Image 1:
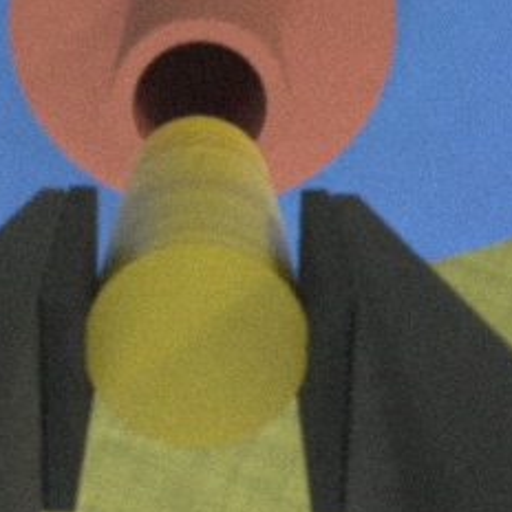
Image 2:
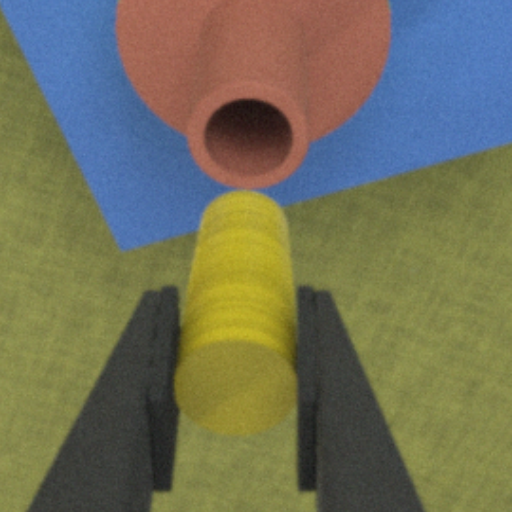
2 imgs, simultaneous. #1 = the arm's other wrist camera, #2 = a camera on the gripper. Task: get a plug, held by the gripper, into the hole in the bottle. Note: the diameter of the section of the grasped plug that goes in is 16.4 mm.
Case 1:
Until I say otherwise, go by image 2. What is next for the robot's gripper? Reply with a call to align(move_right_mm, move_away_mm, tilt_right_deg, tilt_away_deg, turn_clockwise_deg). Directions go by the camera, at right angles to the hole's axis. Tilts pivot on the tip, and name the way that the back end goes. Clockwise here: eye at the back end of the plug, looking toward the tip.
align(0.0, 0.0, 0, 0, 0)
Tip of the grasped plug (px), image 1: (198, 182)
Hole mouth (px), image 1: (199, 106)
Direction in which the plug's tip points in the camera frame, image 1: [0.02, -0.32, 0.95]
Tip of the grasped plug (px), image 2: (244, 227)
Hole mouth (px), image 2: (248, 138)
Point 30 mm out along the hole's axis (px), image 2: (244, 228)
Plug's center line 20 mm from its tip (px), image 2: (240, 300)
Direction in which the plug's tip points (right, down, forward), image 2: [0.00, -0.57, 0.83]
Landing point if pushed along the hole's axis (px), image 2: (248, 138)
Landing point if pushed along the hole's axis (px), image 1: (199, 106)
